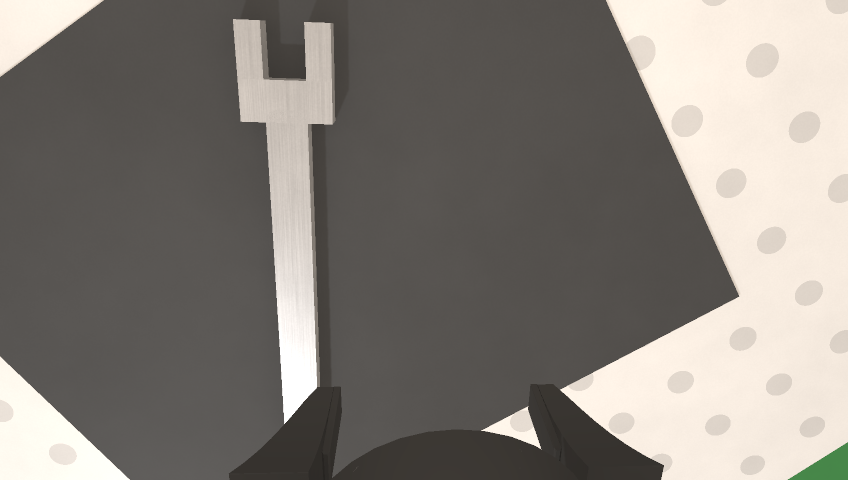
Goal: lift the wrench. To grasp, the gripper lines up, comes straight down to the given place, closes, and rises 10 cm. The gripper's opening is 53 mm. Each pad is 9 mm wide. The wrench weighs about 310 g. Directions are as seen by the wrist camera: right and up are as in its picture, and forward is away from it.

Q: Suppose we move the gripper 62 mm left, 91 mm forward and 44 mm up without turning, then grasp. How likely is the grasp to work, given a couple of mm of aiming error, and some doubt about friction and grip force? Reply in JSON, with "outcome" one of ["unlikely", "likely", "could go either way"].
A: {"outcome": "could go either way"}
